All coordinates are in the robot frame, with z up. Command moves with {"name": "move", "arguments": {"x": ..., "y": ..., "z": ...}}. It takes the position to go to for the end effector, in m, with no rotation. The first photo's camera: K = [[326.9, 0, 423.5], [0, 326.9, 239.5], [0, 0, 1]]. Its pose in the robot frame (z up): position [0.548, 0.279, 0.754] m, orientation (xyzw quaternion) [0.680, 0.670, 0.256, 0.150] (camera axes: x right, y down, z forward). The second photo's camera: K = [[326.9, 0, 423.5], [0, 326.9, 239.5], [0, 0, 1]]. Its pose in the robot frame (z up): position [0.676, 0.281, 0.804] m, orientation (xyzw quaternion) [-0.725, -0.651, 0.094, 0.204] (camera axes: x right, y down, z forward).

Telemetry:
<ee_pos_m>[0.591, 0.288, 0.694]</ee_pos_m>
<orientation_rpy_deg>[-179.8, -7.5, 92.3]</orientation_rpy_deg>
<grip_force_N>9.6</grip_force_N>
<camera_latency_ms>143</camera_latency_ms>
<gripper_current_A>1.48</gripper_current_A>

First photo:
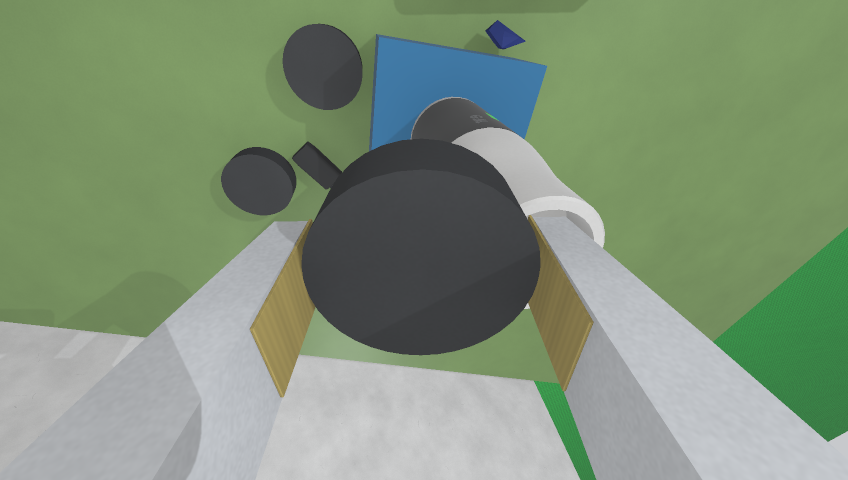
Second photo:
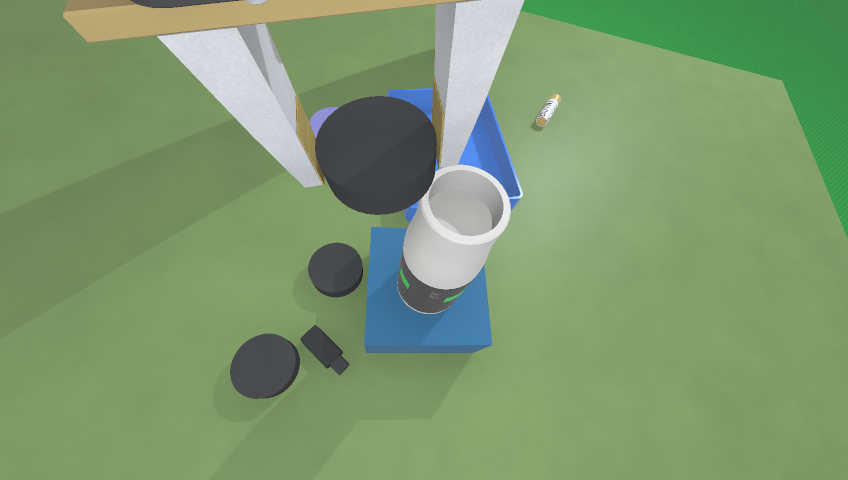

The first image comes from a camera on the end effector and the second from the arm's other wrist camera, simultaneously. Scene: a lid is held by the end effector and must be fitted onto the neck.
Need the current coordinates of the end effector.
[0.591, 0.288, 0.694]

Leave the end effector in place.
{"name": "move", "arguments": {"x": 0.591, "y": 0.288, "z": 0.694}}

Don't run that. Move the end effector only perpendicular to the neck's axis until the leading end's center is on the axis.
{"name": "move", "arguments": {"x": 0.606, "y": 0.324, "z": 0.694}}
